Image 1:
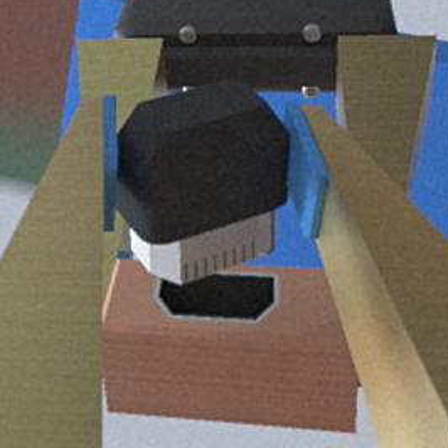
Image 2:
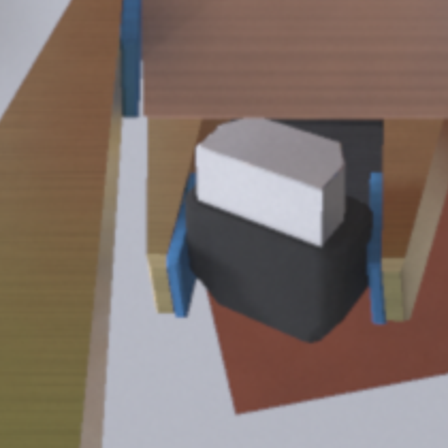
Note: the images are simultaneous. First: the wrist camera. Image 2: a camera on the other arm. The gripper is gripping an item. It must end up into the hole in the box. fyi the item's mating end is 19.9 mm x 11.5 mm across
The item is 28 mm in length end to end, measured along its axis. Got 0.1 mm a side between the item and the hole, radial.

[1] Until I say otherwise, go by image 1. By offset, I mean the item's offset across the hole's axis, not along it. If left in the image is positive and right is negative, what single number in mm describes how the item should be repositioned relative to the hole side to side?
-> -2 mm
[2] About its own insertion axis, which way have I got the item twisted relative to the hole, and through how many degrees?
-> Counterclockwise, through 34 degrees.
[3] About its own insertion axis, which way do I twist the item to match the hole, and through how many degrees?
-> Clockwise, through 34 degrees.
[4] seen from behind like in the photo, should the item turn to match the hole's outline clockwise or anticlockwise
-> clockwise
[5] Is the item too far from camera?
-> No
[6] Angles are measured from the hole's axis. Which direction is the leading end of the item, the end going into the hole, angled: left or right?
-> left
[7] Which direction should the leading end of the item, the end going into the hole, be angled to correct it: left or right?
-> right
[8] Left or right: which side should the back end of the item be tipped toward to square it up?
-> Left
